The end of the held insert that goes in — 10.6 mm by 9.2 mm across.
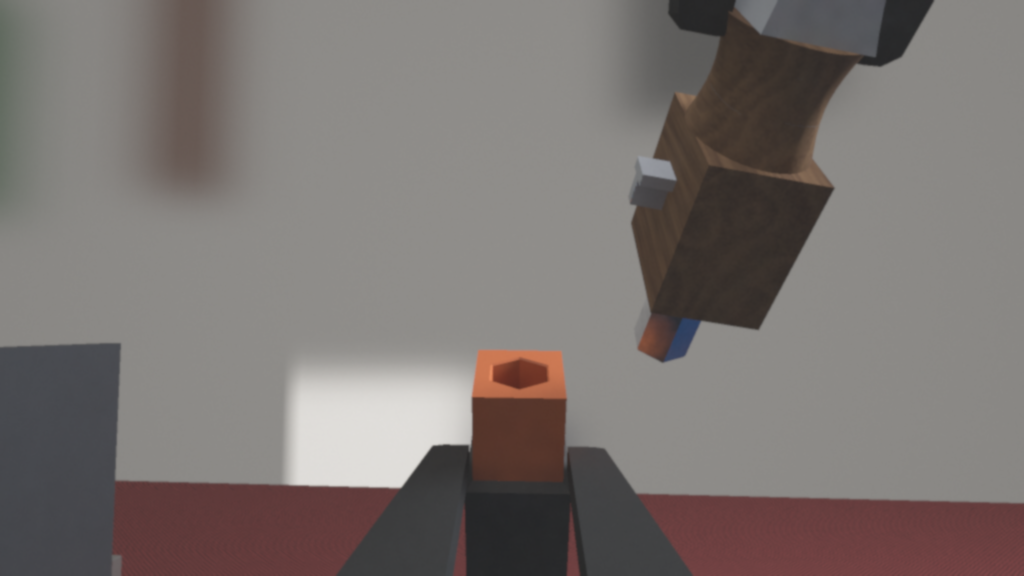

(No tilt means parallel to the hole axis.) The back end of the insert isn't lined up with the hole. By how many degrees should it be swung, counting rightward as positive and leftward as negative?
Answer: -11.6°
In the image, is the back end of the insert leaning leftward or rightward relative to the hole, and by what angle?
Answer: Rightward, 11.6°
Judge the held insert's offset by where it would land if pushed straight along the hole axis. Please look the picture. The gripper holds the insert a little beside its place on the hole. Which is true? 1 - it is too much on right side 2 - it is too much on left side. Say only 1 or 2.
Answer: 1
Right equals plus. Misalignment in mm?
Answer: 26 mm
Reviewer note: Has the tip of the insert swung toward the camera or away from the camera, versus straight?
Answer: The tip has swung 14.4° away from the camera.
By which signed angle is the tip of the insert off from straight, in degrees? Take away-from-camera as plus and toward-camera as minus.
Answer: +14.4°
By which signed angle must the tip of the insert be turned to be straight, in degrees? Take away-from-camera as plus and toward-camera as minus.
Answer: -14.4°
